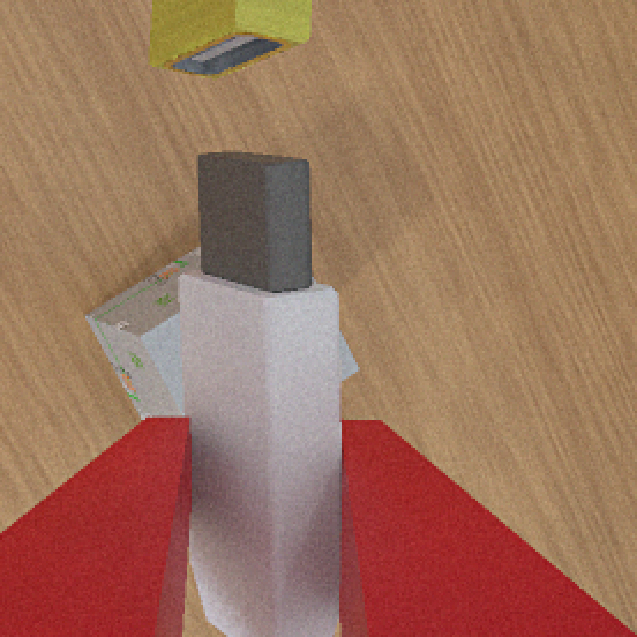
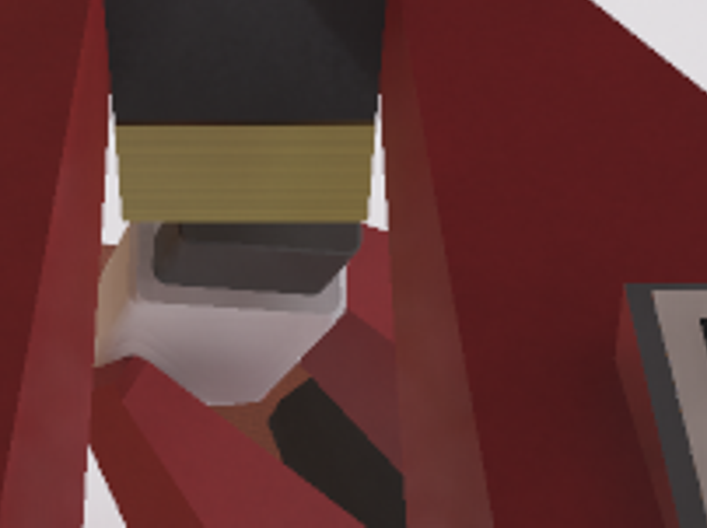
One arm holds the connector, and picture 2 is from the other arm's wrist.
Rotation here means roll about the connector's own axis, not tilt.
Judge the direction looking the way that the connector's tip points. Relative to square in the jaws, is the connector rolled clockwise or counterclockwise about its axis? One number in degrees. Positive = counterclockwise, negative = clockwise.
-32

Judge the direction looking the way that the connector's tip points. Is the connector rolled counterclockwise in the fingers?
no

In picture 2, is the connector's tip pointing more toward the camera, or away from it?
toward
